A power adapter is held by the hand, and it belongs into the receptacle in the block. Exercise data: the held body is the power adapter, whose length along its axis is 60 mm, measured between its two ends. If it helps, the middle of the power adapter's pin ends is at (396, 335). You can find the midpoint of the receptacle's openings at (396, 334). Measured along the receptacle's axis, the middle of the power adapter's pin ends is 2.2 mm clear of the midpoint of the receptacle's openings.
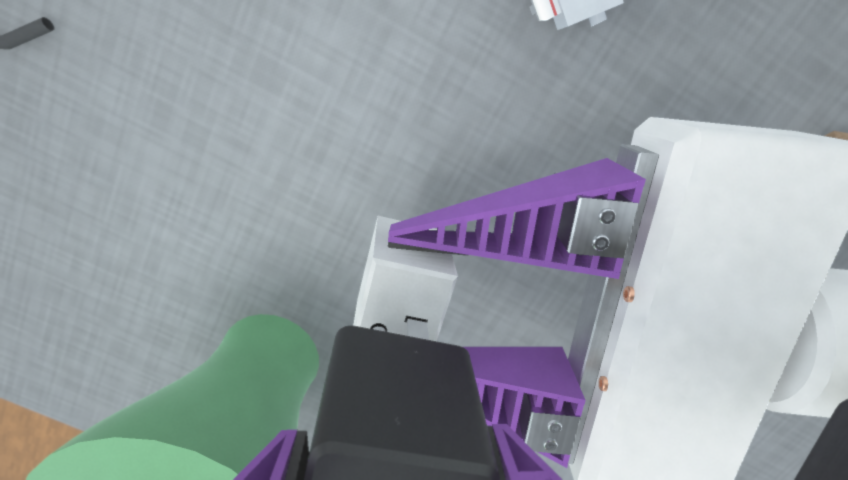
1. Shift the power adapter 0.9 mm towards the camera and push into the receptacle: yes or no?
No. That move goes the wrong way. Move the power adapter 0.9 mm away from the camera. Then slide it straight in.
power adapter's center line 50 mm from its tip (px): (396, 466)
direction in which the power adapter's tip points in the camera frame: [-0.06, -0.38, 0.92]
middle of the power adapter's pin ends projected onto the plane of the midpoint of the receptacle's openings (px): (396, 331)
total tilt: 0 degrees
